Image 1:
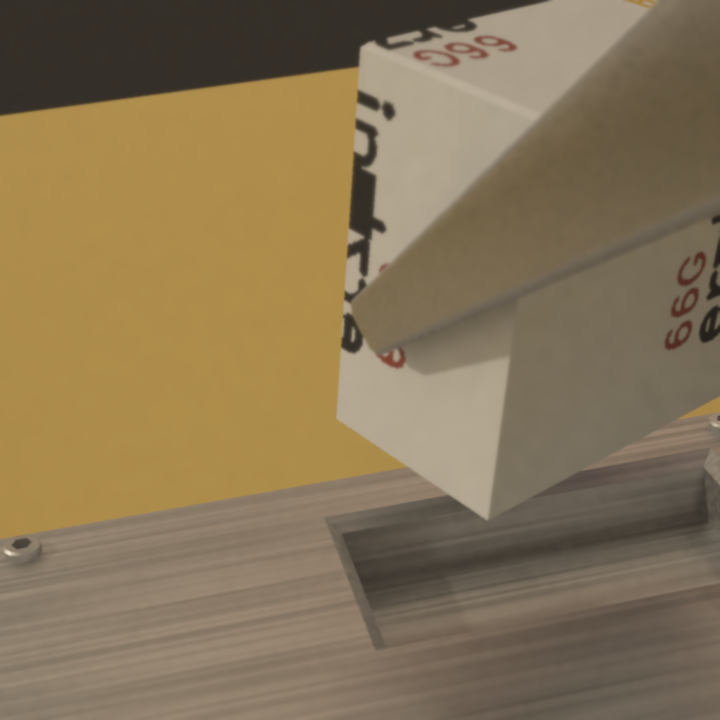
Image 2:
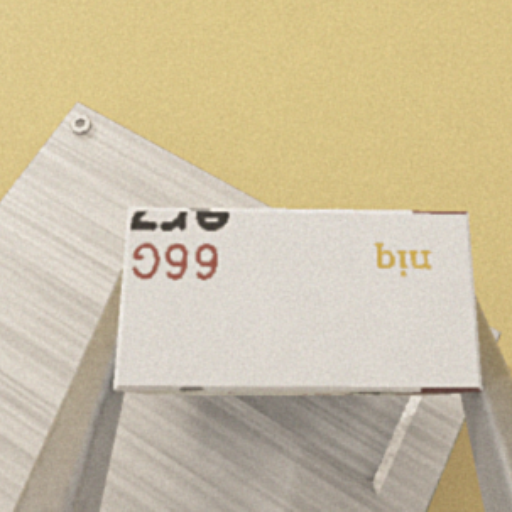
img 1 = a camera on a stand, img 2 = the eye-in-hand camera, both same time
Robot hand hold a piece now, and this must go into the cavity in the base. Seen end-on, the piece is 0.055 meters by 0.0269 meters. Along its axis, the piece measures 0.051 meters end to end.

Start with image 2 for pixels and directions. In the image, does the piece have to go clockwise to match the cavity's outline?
Yes.

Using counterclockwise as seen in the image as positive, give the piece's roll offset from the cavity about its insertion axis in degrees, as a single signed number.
29

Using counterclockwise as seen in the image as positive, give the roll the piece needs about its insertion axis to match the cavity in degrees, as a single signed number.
-29

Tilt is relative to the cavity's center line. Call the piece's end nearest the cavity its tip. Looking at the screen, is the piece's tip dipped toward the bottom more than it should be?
No

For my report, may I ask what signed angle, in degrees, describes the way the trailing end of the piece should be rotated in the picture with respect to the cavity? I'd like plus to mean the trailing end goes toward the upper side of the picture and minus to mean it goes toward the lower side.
+9°

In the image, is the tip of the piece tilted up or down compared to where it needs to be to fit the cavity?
up

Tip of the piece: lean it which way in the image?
Right

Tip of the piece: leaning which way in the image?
Left
